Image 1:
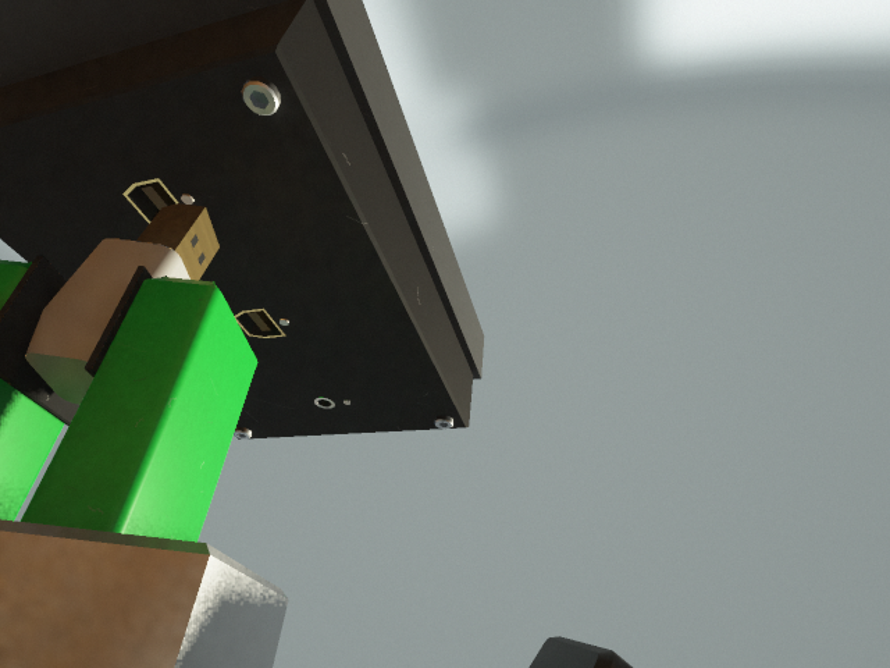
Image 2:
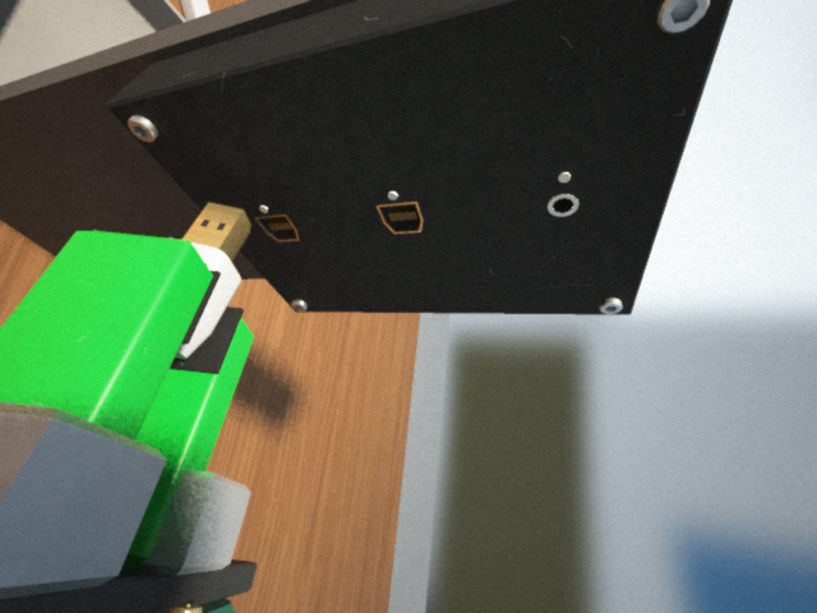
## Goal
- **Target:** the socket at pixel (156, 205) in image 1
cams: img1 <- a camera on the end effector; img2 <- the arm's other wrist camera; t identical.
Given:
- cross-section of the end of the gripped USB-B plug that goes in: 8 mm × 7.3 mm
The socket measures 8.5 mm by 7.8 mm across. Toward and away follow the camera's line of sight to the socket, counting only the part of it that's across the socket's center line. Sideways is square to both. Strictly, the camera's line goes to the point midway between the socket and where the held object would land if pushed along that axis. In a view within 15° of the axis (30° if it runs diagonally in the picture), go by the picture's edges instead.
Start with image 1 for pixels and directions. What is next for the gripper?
Swing the gripped USB-B plug's back end 3 deg right, pivoting on its tip. Turn it 19 deg counterclockwise, as seen from its back end. Move the gripped USB-B plug 5.8 mm left and 10.3 mm away from the camera. Then guide it straight in.
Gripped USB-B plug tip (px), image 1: [191, 223]
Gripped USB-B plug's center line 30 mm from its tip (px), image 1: [84, 374]
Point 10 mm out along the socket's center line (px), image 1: [130, 243]
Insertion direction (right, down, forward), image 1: [0.10, -0.78, 0.62]
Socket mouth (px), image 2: [279, 228]
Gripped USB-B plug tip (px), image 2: [233, 217]
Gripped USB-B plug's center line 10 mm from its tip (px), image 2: [210, 252]
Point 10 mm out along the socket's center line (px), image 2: [263, 258]
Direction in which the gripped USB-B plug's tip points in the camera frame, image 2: [0.24, -0.83, 0.50]
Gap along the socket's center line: 8.5 mm
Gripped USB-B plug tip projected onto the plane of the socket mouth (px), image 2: [249, 191]
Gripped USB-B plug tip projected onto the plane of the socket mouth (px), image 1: [210, 190]
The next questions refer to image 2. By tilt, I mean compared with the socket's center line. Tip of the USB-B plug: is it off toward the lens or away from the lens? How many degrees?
Toward the lens, 3°
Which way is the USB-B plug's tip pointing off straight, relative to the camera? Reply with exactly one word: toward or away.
toward
